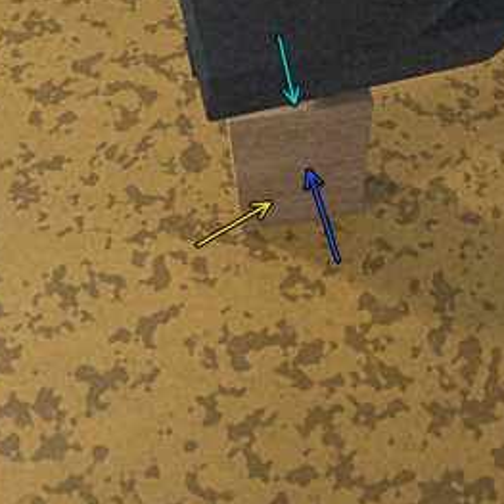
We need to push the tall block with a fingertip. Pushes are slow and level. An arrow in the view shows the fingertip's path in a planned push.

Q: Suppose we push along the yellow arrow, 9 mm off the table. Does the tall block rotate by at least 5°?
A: No.
